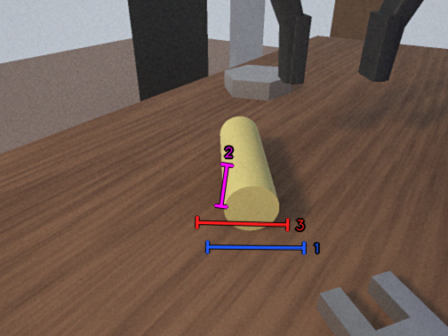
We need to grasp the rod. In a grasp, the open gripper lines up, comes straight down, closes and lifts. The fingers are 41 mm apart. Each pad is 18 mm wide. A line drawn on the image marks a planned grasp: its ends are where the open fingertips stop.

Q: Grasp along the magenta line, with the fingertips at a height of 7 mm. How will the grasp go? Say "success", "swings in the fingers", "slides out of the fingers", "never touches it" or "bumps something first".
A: bumps something first
